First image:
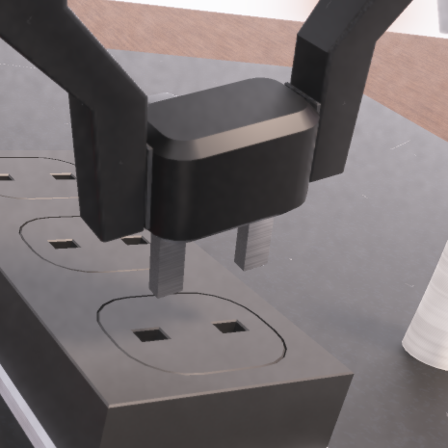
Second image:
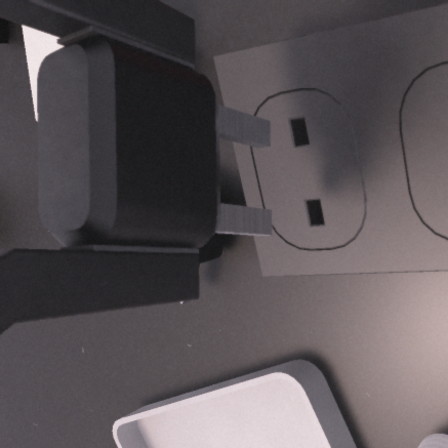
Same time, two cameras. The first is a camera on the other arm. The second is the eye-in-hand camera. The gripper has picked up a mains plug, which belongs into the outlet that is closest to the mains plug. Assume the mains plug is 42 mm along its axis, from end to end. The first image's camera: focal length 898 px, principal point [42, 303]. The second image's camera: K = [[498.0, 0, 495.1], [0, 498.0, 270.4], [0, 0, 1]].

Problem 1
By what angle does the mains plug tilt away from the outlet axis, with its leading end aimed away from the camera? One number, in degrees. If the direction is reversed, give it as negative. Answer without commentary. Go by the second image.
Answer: -6
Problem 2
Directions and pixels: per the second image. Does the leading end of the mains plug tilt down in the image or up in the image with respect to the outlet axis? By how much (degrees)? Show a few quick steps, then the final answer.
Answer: Leading end at [266, 179]
30 mm back along its center line: [138, 154]
If it were straight, that would be at [154, 191]
The difference has a component of 39.9 px up in the image
At about 5.36 px/mm, that's 39.9 / 5.36 = 7.4 mm
Its tail end leans asin(7.4 / 30) = 14° that way, so its leading end points down in the image
=> down, 14 degrees
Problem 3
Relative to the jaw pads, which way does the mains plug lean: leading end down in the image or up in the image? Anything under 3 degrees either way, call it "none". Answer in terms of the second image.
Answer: none
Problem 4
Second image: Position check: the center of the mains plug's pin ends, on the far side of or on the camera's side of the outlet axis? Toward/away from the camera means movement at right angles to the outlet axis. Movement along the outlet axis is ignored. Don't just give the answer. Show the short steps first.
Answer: The second image: leading end at [266, 179], outlet at [306, 173]
The first image: leading end at [208, 277], outlet at [191, 330]
Let g be the gap along the axis, d the offset away from the second image's camera, and s the offset downward in the second image
s ≈ 0.4 mm
In the second image it looks 9.6 mm out along the axis: 0.62 g + 0.78 d = 9.6
In the first image it looks 12.4 mm out along the axis: 0.89 g - 0.36 d + 0.29 s = 12.4
Solving: g = 14.2 mm, d = 1.0 mm
=> far side
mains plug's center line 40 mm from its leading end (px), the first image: [223, 117]
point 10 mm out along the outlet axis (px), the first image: [201, 292]
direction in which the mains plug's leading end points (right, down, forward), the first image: [0.05, 0.77, 0.64]
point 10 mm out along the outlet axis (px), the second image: [281, 175]
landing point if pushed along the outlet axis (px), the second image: [304, 174]
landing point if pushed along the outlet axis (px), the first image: [194, 331]
